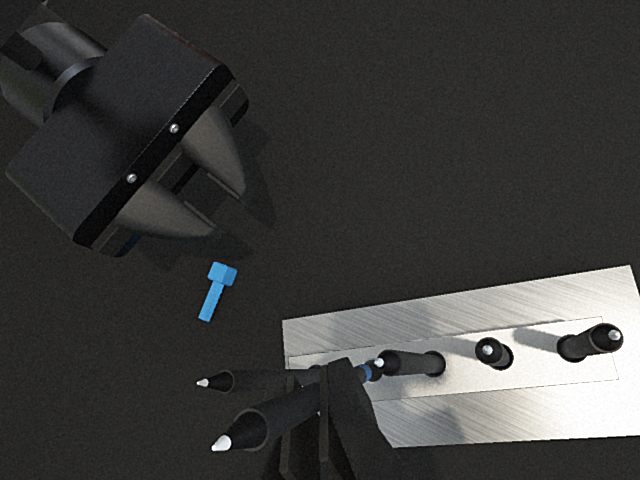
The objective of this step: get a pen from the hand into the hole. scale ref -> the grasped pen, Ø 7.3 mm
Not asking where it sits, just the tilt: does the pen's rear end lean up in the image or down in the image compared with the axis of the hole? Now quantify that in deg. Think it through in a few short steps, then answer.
Leading end at (363, 372)
50 mm back along its center line: (336, 386)
If it were straight, that would be at (317, 374)
The difference has a component of 12.3 px down in the image
At about 3.26 px/mm, that's 12.3 / 3.26 = 3.8 mm
Its rear end leans asin(3.8 / 50) = 4° that way, so its leading end points up in the image
So: 4° down
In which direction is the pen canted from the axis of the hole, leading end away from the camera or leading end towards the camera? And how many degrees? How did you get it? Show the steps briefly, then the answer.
If it were straight, the pen would be seen about 17° from end-on
It's seen about 11° from end-on
Its rear end leans 17 - 11 = 6° towards the camera, so its leading end points away from the camera
So: 6° away
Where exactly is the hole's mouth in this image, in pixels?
(372, 370)
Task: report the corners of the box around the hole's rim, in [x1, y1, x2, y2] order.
[361, 359, 382, 382]
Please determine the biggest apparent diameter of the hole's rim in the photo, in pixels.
23
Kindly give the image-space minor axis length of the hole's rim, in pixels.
21
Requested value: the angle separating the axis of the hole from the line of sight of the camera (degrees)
16
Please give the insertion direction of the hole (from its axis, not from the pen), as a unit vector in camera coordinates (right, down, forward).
[0.38, 0.24, 0.89]
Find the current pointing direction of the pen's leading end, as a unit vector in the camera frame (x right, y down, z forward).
[0.26, 0.18, 0.95]
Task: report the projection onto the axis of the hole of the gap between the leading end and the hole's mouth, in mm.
13.1
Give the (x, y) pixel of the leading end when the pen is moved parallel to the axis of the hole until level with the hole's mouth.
(371, 372)
